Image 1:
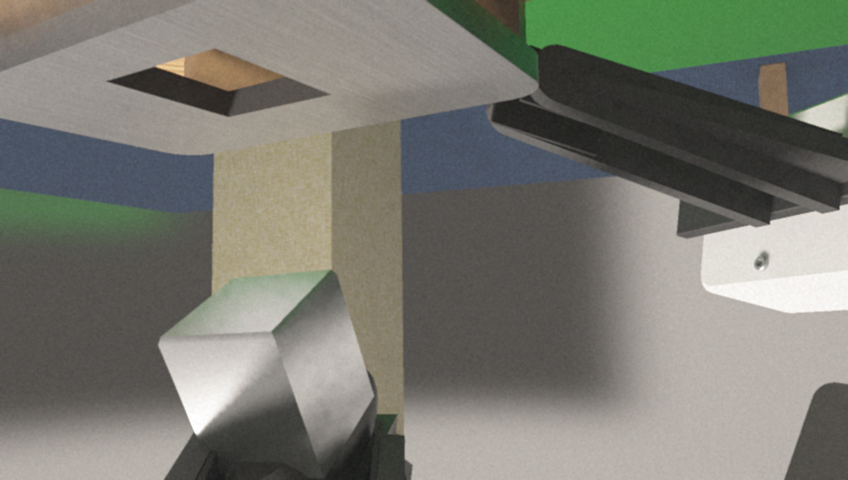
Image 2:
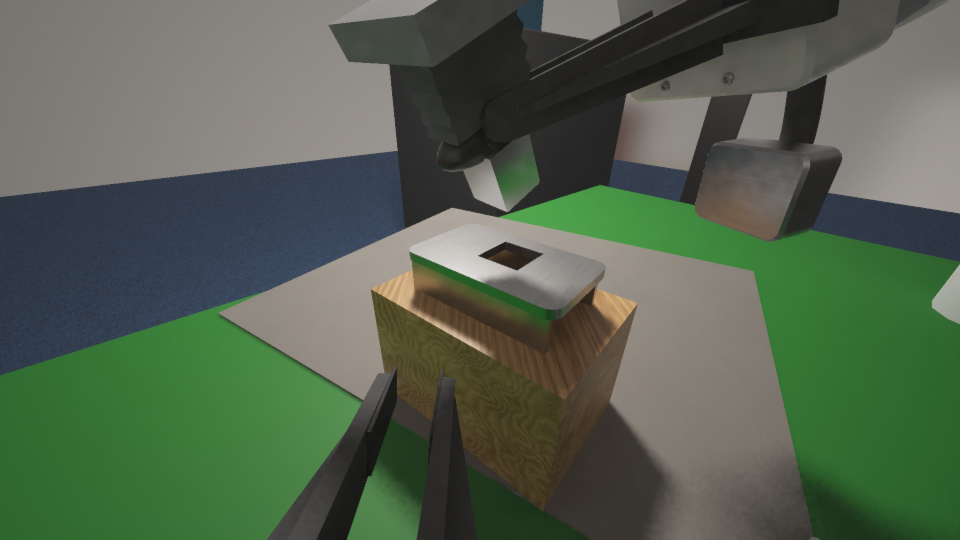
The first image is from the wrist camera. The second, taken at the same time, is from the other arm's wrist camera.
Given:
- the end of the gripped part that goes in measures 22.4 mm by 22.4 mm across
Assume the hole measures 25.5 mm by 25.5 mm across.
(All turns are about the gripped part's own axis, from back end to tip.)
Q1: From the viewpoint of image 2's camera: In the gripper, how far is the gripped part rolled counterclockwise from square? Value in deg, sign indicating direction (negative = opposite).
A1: 19

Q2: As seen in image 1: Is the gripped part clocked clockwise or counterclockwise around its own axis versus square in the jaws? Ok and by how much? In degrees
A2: Clockwise, 19°

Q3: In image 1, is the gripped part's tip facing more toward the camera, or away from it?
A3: Toward

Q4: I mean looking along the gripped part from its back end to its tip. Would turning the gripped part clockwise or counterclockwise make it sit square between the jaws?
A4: Clockwise

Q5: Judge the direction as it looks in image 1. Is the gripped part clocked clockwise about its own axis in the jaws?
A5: Yes
